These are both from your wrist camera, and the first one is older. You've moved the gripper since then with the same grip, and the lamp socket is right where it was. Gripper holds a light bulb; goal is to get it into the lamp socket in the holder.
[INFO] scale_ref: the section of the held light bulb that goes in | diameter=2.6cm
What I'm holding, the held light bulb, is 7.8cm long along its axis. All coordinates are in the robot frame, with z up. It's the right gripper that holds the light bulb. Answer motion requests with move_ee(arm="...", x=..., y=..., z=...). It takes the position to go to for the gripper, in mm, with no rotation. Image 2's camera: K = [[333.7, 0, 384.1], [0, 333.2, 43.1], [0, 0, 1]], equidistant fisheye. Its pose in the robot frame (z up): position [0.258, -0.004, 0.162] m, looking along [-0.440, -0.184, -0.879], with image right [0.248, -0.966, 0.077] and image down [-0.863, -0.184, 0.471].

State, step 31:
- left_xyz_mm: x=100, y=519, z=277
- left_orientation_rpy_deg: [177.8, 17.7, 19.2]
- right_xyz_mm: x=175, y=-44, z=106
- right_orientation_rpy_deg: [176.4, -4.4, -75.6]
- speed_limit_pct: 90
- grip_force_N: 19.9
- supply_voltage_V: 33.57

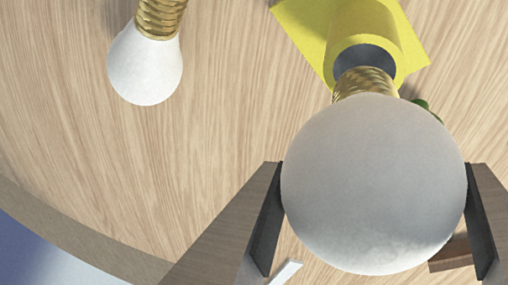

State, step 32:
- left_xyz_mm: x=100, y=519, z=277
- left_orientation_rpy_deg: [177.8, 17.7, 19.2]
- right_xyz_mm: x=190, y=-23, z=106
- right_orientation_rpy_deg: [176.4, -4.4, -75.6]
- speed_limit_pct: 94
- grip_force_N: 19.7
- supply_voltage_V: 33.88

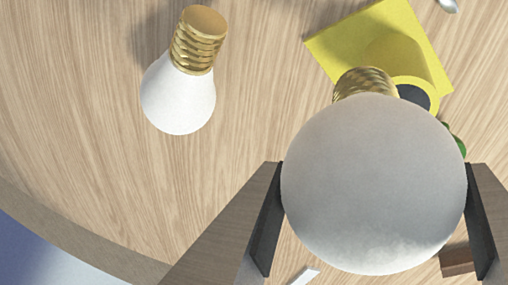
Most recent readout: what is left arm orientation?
[177.8, 17.7, 19.2]
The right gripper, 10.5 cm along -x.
move_ee(arm="right", x=85, y=-23, z=106)
